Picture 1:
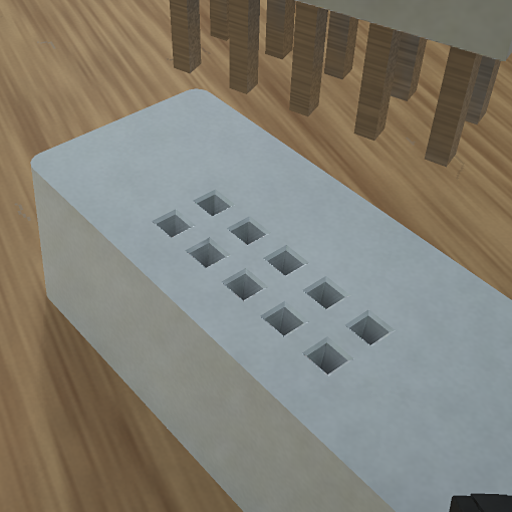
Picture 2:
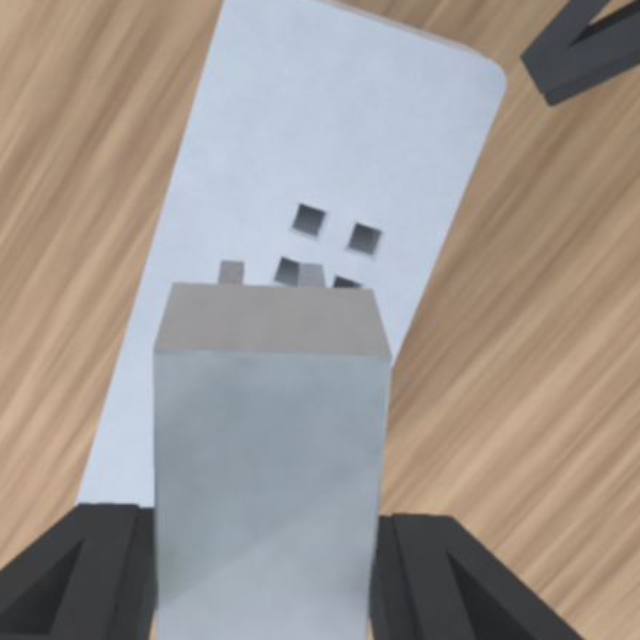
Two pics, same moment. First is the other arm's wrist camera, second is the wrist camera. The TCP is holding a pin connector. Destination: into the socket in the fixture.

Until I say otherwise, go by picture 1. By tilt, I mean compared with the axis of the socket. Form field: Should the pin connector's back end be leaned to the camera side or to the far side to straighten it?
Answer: The back end should be leaned 4.3° to the far side.

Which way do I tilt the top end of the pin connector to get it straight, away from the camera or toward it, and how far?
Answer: Away from the camera, 4.3 degrees

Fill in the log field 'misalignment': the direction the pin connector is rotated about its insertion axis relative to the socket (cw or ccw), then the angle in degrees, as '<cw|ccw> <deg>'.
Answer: ccw 16.0

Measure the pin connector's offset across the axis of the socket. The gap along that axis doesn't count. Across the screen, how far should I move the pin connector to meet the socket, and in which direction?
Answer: 3.0 mm to the left

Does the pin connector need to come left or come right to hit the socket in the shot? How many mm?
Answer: Left, 3.0 mm

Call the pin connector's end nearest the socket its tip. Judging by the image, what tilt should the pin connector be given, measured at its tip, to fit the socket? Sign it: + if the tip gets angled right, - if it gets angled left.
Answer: -4.0°

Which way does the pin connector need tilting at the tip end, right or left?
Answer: Left

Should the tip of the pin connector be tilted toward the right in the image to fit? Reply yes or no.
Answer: no
